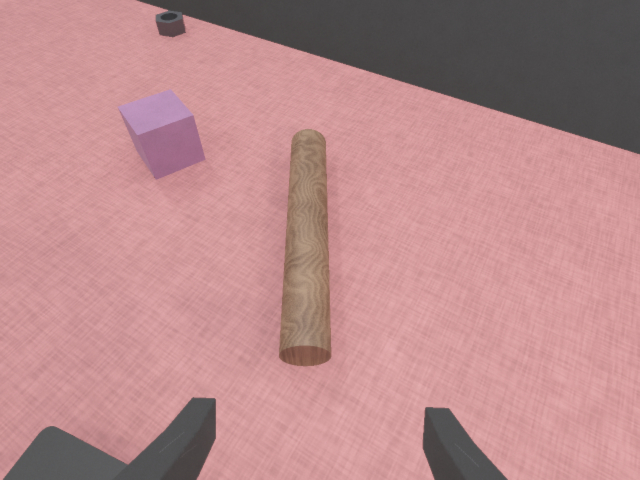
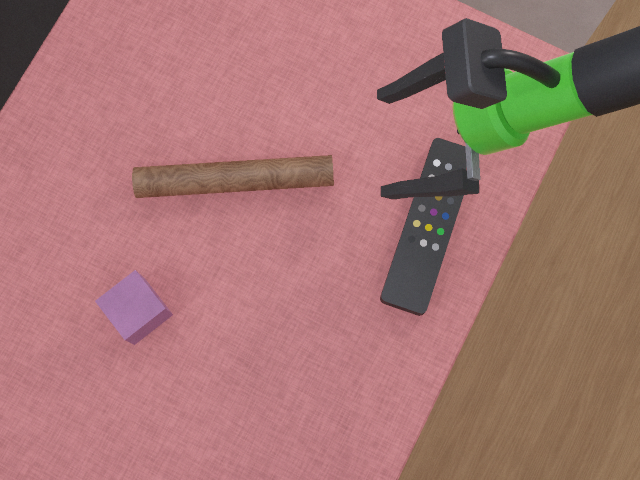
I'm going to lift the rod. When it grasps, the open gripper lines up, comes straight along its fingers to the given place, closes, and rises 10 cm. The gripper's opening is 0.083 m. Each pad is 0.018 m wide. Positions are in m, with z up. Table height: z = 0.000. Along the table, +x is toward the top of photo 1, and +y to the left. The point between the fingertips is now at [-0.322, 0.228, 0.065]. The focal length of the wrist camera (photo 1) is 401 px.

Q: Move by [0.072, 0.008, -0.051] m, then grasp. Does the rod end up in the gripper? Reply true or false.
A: true

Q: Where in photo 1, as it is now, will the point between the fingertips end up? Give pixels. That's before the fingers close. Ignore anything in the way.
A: [305, 320]

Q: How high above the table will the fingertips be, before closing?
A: 0.013 m
